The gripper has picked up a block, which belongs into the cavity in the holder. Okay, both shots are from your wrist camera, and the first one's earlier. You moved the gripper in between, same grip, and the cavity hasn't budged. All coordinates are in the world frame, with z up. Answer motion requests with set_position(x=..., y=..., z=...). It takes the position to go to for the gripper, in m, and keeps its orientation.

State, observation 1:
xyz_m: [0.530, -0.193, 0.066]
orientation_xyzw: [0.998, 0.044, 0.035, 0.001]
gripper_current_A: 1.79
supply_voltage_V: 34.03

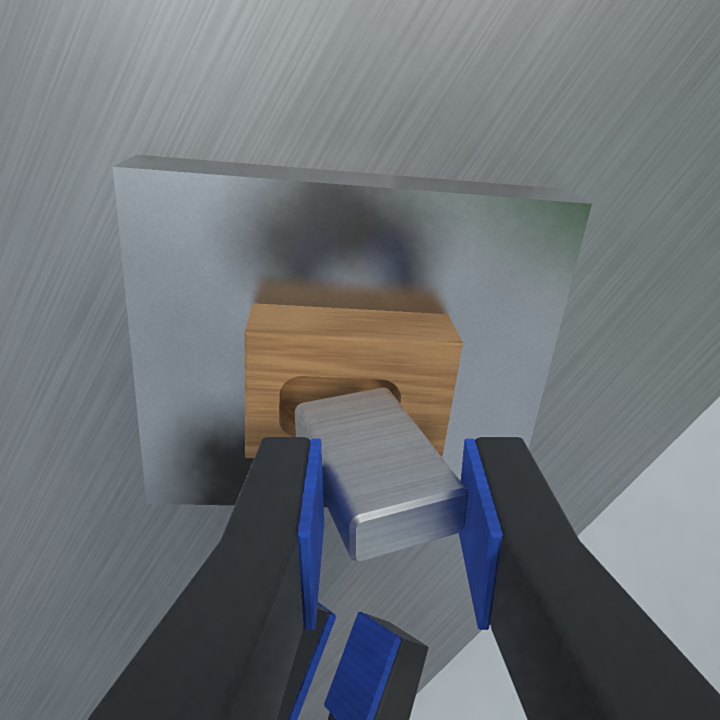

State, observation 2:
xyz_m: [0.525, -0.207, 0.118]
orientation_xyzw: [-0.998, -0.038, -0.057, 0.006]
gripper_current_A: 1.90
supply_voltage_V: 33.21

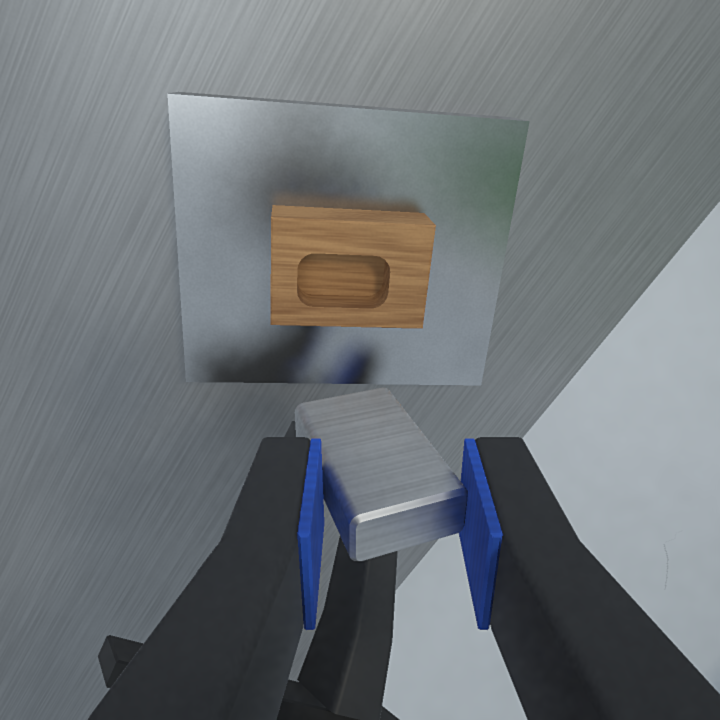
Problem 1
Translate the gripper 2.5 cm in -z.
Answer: set_position(x=0.525, y=-0.207, z=0.093)

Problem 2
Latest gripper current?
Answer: 1.90 A
